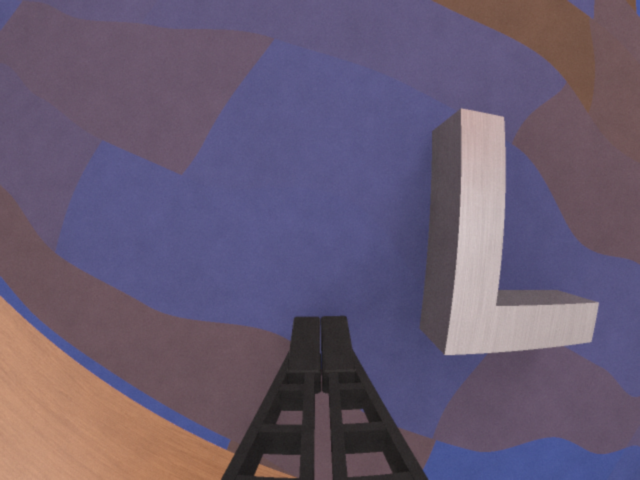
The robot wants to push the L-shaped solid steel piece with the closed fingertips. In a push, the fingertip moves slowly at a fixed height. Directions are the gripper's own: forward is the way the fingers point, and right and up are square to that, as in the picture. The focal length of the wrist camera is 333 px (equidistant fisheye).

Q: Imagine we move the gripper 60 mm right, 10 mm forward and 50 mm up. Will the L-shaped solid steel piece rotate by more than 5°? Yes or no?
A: Yes

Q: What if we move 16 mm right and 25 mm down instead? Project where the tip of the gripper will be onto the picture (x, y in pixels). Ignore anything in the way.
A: [359, 374]
